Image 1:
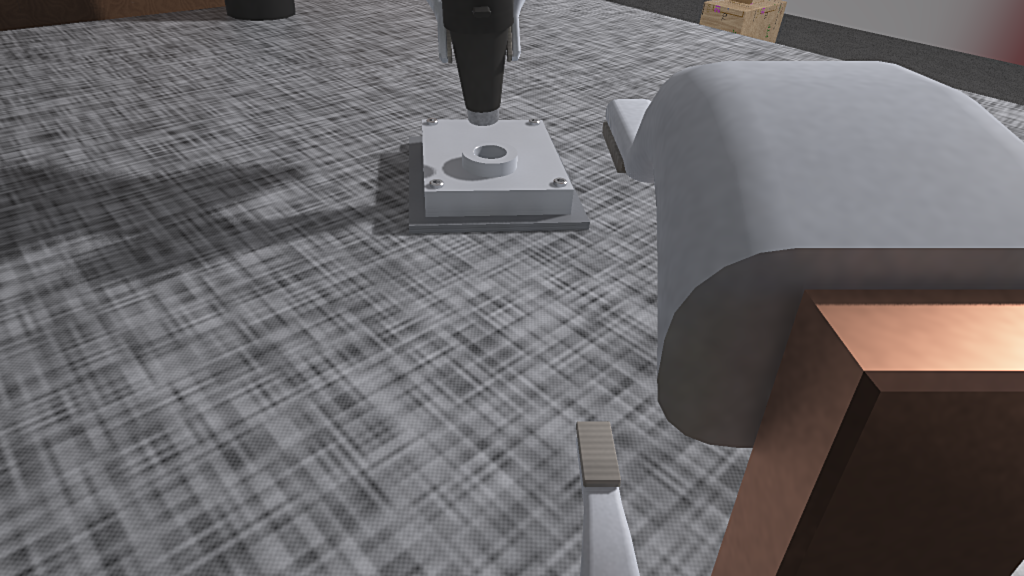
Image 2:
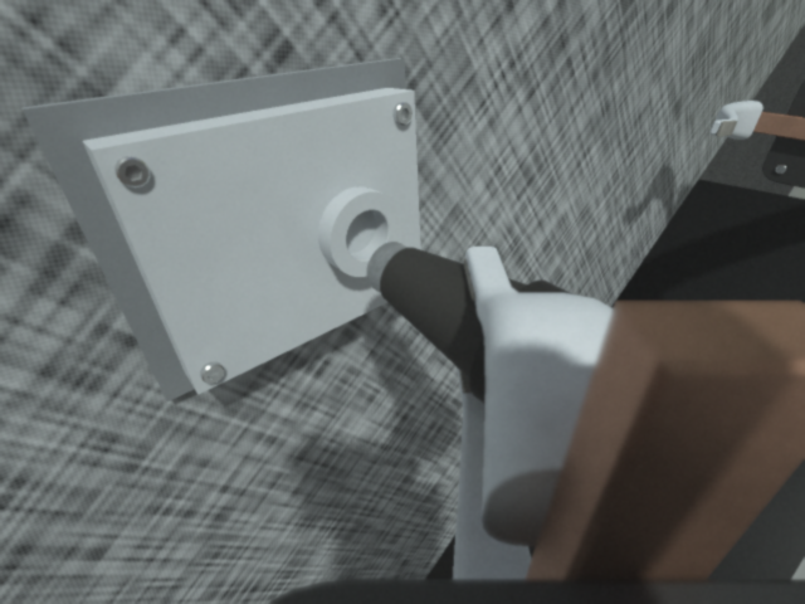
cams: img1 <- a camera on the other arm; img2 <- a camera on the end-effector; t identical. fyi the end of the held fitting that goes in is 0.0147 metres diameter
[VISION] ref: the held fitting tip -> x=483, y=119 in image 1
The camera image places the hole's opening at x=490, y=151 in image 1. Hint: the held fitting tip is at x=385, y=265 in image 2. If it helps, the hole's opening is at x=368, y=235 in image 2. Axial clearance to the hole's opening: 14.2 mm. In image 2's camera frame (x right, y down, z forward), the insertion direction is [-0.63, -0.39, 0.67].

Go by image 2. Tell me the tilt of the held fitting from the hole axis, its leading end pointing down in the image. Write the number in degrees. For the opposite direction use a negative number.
-2

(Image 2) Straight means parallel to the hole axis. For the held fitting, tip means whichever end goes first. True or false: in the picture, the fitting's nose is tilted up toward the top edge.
True

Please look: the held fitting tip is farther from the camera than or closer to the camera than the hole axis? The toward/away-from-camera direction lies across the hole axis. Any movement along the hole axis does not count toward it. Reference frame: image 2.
Closer

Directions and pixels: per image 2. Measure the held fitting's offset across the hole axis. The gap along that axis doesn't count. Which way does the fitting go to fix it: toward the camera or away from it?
Away from the camera, 1.4 mm.

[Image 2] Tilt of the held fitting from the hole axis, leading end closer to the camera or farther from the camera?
Closer

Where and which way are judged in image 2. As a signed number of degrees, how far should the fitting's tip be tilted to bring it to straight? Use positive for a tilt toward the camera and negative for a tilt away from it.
-5°
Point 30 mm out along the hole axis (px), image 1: x=492, y=89
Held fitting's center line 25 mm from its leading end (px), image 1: x=480, y=66
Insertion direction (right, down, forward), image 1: [-0.05, 0.80, 0.60]
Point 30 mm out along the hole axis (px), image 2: x=436, y=269
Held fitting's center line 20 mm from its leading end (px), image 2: x=437, y=296
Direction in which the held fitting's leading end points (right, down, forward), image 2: [-0.67, -0.44, 0.59]
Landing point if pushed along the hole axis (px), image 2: x=357, y=249
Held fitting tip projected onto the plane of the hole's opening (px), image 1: x=482, y=147

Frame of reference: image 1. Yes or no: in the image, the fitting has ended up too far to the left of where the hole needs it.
Yes

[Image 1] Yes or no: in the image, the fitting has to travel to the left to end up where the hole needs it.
No

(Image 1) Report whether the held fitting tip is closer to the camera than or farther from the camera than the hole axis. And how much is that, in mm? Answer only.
4.1 mm farther

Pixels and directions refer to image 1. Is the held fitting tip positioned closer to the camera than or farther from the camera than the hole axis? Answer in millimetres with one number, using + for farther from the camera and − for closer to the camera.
4.1
